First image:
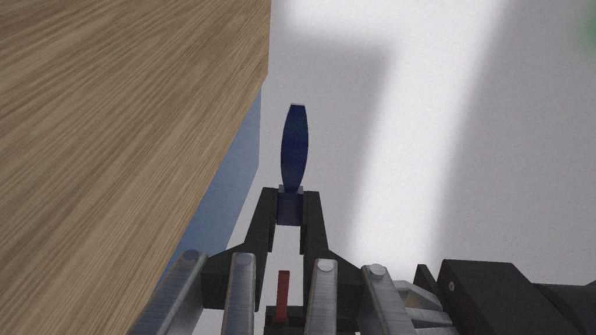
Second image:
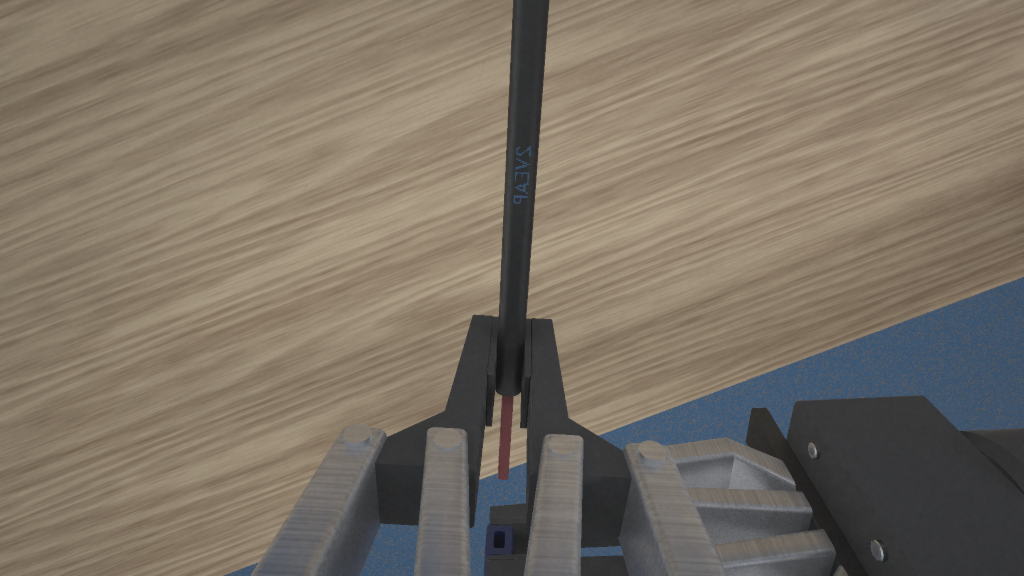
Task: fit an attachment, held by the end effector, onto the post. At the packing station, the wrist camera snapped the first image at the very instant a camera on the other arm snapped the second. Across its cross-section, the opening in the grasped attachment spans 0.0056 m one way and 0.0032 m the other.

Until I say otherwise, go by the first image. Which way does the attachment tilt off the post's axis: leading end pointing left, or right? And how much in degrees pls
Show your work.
Leading end at (288, 221)
30 mm back along its center line: (293, 154)
If it were straight, that would be at (293, 154)
The difference has a component of 0.0 px right
At about 2.55 px/mm, that's 0.0 / 2.55 = 0.0 mm
Its rear end leans asin(0.0 / 30) = 0° that way
=> 0°

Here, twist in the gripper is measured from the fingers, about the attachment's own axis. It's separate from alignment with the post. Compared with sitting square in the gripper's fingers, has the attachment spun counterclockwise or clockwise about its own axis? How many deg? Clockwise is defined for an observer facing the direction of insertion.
2° counterclockwise

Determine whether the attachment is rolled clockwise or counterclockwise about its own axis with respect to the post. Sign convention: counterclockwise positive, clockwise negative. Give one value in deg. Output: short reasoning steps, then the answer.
Across its leading end, its midline runs from (276, 220) to (300, 222)
Matched to the post, that would run from (276, 220) to (300, 222)
So it's rolled about 0°
=> 0
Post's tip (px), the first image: (284, 272)
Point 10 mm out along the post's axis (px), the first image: (285, 253)
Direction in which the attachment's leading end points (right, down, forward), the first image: [-0.08, 0.93, 0.36]
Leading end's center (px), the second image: (499, 539)
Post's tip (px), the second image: (503, 472)
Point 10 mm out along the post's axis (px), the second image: (501, 498)
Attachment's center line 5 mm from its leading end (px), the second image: (498, 550)
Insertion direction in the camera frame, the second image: [0.05, -0.88, -0.47]
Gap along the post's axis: 26.6 mm
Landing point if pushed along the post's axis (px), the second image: (503, 472)
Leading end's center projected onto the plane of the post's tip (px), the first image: (284, 272)
